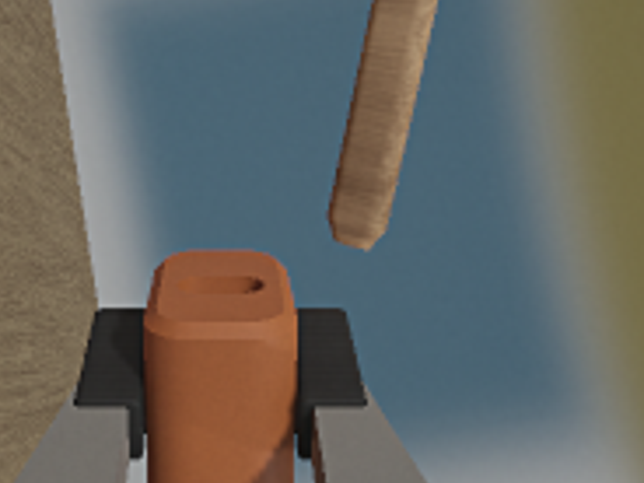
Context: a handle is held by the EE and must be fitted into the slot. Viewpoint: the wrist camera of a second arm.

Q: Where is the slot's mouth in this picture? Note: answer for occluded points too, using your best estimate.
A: (220, 284)
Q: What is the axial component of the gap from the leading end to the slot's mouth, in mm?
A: 1.7
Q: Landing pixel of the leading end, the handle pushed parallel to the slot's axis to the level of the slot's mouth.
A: (351, 253)
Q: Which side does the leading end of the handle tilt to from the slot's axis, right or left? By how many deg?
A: 10° left
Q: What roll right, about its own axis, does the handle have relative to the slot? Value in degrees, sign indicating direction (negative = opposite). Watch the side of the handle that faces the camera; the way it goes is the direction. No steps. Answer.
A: -32
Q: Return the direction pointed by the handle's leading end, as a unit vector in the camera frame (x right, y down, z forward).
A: [-0.18, 0.97, 0.18]
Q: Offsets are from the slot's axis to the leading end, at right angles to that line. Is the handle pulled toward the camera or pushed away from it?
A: pushed
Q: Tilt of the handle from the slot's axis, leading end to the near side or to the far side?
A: near side
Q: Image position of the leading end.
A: (351, 244)
